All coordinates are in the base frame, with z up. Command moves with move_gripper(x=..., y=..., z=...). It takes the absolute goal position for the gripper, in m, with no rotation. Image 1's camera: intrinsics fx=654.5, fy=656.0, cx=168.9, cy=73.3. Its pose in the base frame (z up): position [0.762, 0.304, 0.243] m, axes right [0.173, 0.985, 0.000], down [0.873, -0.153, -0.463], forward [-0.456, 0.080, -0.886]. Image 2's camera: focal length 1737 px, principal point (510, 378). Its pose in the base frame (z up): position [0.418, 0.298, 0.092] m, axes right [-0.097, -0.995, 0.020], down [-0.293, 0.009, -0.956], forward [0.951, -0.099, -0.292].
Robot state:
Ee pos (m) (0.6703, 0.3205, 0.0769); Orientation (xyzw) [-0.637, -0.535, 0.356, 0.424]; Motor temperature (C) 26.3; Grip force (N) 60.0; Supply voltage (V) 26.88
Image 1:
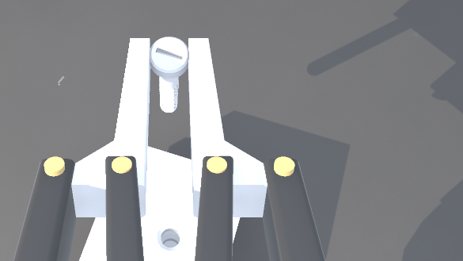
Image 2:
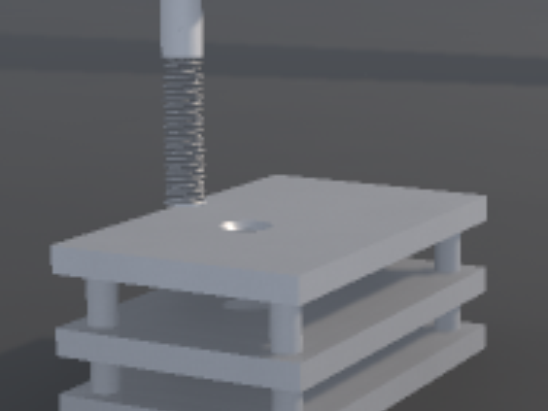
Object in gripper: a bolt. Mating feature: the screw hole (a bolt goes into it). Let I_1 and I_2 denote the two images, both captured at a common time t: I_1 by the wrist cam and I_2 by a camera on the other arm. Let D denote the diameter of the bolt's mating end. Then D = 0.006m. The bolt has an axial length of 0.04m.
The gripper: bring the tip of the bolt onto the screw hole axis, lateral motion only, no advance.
move_gripper(x=0.7114, y=0.3139, z=0.0769)
